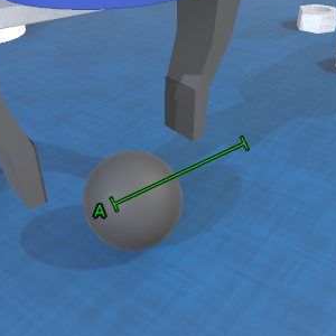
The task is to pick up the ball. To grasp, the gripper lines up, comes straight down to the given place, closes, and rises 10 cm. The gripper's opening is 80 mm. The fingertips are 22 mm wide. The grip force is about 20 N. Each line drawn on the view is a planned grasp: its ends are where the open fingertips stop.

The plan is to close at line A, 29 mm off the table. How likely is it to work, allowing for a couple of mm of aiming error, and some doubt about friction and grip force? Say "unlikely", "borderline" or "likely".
unlikely
